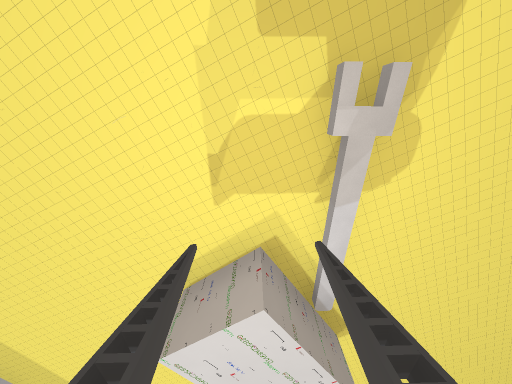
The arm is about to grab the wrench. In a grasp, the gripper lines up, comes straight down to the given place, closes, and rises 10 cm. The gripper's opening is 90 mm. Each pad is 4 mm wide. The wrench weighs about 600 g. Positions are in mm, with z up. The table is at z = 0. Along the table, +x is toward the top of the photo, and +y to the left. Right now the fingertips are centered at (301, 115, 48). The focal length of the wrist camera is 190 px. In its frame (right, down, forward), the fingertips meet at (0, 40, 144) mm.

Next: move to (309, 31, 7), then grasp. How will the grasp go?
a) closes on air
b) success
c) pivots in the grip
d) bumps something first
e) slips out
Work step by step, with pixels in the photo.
Open fingertips: (296, 209) and (390, 207)
Their height above the table: 7 mm
Way in: clear.
The fingers overlap it by 6 mm from their tips.
Width at the pads: 20 mm
Once gripped, the pads press on it head-on.
Weight: about 600 g
Center of mass: (342, 207), 1 mm horizontally from the middle of where it's gripped
The pads can hold that.
Answer: b
